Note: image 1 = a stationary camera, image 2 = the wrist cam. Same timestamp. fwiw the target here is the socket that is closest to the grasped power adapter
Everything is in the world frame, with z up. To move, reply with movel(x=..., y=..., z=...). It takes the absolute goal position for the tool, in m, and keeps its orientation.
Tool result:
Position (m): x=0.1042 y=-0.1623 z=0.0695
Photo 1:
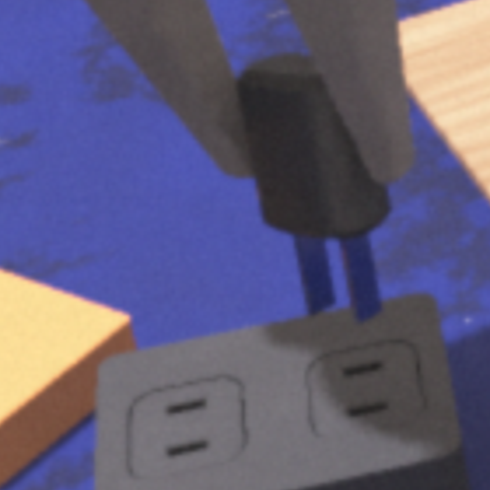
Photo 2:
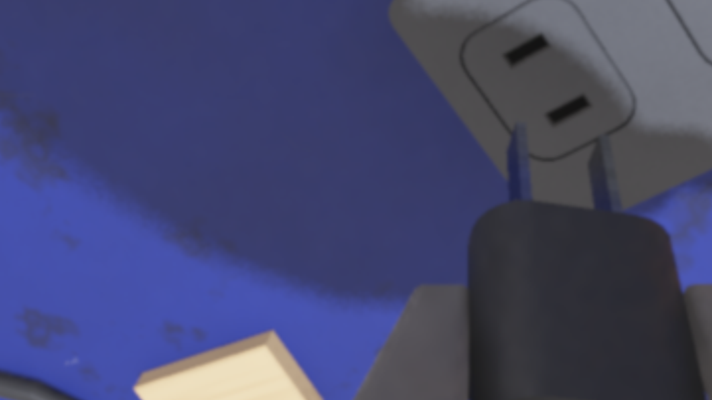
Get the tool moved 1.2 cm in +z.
movel(x=0.1042, y=-0.1623, z=0.0815)
